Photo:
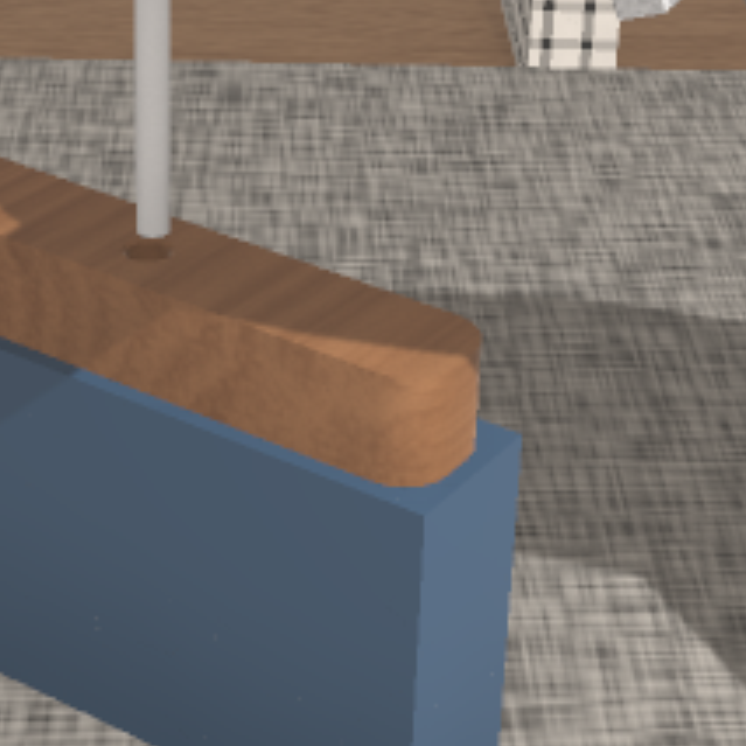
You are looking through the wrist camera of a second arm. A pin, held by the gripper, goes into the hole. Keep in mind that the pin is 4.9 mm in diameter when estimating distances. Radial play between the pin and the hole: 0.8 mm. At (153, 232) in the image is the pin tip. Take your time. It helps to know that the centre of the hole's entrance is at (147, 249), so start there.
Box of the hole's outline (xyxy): [125, 239, 170, 259]
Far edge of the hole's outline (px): (147, 239)
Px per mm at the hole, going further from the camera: 3.2
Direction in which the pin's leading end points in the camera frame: [-0.05, 0.89, 0.45]
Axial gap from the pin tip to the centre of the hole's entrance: 2.7 mm
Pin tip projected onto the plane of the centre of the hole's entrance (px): (153, 248)

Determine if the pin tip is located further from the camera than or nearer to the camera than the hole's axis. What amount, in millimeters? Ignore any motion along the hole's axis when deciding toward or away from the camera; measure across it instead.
0.1 mm further
